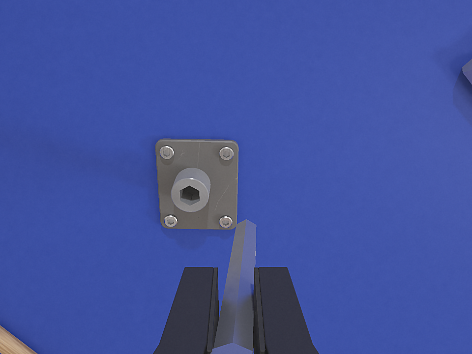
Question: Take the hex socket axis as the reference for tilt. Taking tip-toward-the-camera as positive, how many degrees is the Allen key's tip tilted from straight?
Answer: -11 degrees

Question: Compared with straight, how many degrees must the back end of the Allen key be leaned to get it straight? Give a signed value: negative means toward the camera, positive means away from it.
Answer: +11°

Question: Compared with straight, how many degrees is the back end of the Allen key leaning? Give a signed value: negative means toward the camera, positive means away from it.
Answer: -11°

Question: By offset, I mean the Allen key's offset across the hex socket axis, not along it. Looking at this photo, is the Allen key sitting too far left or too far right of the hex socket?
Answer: It's sitting too far right.

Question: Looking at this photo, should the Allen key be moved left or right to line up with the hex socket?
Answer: It should be moved left.

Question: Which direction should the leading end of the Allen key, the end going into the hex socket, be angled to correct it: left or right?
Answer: left

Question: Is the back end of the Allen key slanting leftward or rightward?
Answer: It slants leftward.

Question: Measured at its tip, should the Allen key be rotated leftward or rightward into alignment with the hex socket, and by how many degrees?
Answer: Leftward, 5°

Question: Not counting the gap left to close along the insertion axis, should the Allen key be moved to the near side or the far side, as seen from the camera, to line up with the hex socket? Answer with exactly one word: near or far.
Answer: near

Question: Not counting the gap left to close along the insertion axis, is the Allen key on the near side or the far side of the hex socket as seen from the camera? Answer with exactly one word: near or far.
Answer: far
